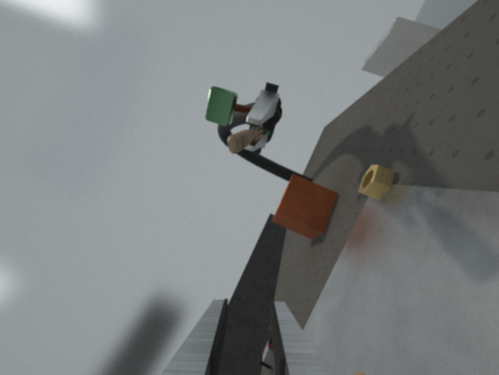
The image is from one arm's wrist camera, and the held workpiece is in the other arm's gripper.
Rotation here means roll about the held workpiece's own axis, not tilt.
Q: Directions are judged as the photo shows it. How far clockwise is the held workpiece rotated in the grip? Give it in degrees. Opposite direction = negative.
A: -21
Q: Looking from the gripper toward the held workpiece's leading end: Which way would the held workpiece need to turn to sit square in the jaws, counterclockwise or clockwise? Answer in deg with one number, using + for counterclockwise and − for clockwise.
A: 21
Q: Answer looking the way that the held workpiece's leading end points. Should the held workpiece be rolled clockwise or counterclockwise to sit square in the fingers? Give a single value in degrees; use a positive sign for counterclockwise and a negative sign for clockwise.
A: 21
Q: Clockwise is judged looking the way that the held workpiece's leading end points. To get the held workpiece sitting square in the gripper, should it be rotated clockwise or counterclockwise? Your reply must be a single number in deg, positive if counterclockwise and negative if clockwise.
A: 21
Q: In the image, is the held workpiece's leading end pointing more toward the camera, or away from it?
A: Toward
